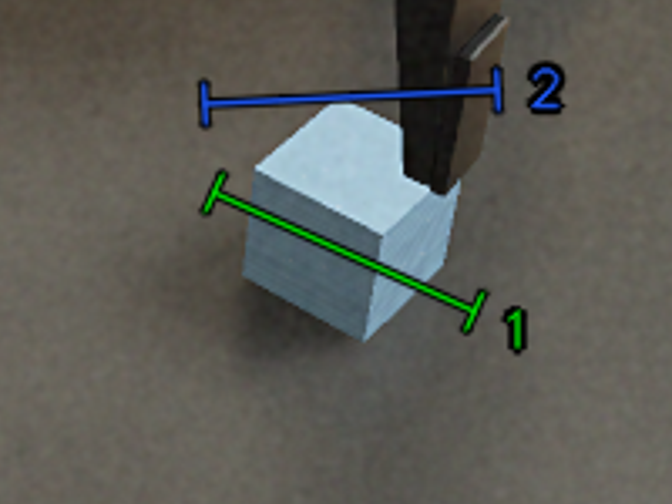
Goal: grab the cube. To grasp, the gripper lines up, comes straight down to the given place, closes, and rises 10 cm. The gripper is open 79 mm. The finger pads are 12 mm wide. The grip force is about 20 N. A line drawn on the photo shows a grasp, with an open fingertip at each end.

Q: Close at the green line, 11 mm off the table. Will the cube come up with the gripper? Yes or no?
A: Yes
